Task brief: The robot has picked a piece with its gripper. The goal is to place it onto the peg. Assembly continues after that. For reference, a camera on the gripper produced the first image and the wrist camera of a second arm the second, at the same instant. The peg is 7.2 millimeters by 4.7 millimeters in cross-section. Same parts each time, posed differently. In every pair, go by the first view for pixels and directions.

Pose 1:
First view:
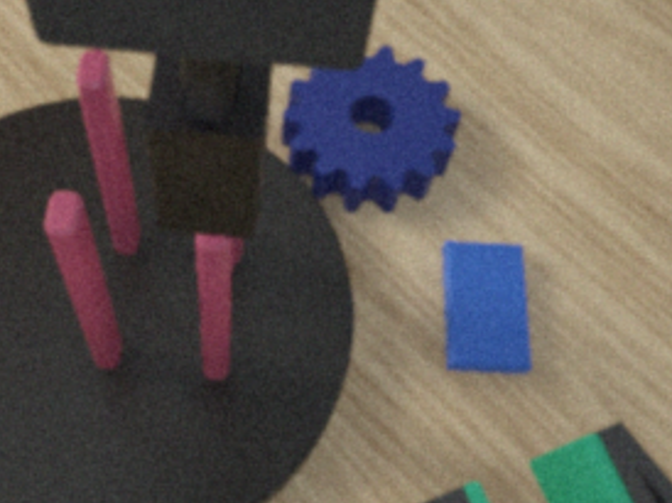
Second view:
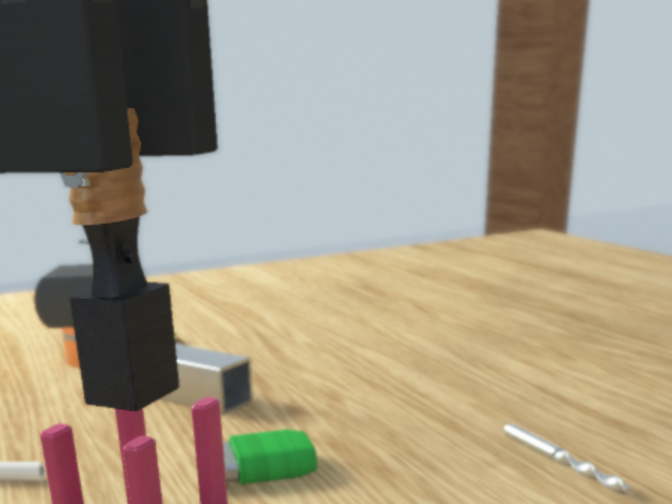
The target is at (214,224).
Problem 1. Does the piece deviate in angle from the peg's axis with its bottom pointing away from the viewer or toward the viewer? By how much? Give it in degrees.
0.0°

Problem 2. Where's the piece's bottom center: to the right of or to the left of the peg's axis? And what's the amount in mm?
0 mm

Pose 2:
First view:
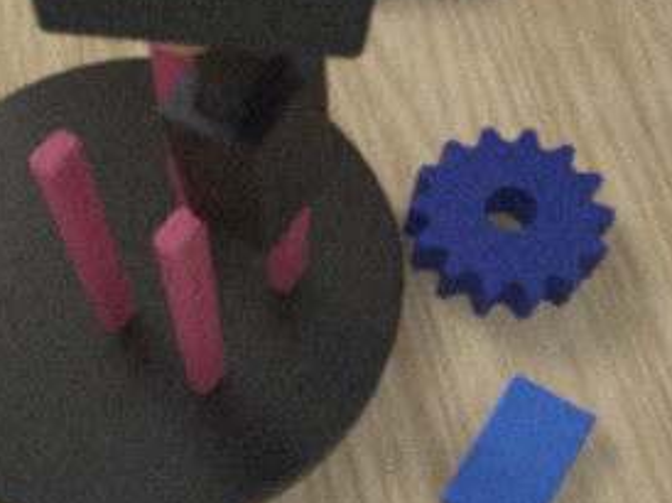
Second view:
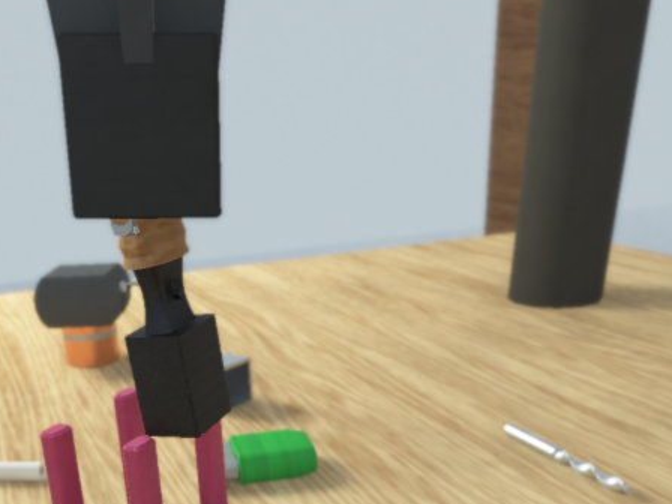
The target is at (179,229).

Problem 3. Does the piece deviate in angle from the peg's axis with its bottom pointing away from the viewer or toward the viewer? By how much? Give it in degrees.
toward, 1.0°

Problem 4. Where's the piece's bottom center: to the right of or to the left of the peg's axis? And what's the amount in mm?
right, 11 mm

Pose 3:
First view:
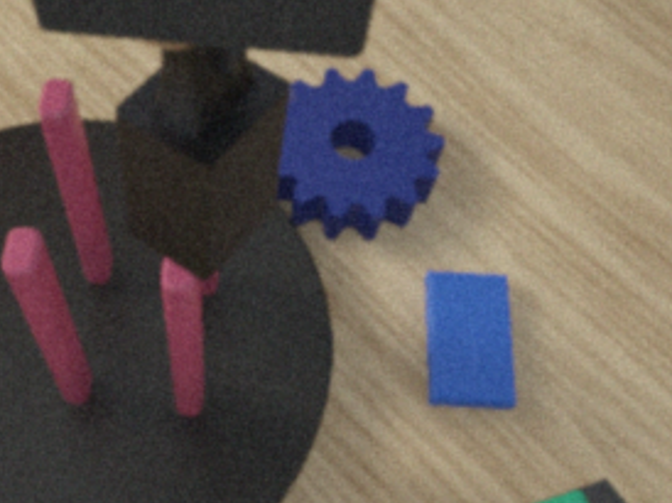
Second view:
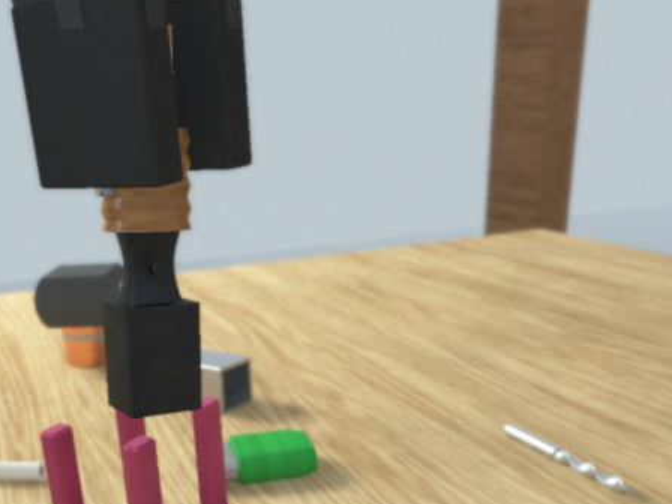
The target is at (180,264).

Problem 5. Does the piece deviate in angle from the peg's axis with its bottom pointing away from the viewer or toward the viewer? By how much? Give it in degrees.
toward, 5.8°

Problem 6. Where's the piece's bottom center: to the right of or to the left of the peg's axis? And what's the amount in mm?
right, 3 mm

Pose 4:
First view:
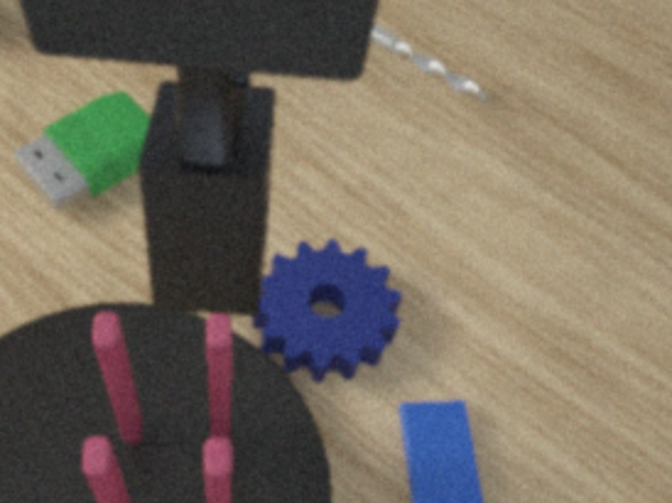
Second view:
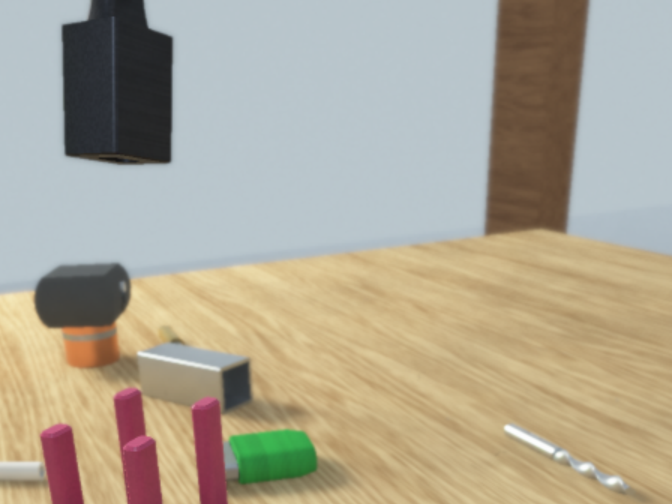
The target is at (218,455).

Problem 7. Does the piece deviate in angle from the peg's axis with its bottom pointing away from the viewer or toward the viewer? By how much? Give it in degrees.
toward, 11.4°

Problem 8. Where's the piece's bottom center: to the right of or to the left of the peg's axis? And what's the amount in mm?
0 mm
